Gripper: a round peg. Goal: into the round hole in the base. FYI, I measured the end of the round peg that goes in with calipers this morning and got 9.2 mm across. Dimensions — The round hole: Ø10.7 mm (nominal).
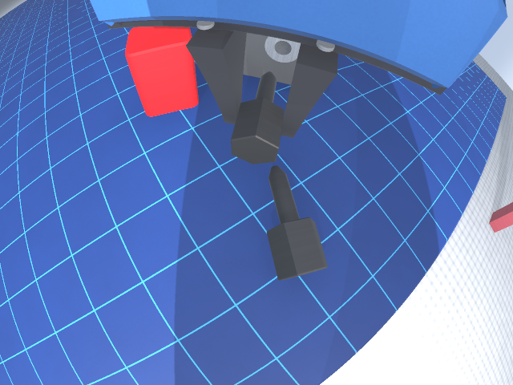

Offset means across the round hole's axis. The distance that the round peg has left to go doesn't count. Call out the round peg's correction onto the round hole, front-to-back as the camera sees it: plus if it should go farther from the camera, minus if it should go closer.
-4.6 mm
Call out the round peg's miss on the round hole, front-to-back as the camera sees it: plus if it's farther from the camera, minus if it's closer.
+4.6 mm
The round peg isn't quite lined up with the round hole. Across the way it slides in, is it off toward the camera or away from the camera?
away
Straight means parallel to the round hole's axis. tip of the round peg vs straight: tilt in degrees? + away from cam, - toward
-2°
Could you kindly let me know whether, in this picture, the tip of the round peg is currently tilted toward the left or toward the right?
The tip is tilted toward the left.
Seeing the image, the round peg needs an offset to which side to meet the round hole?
The right
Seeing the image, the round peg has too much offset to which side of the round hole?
The left
